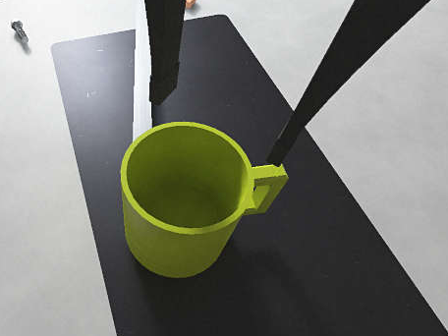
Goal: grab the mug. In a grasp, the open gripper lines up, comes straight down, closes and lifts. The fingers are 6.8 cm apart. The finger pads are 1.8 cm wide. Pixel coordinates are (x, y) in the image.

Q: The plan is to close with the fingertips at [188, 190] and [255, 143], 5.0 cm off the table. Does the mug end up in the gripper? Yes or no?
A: Yes
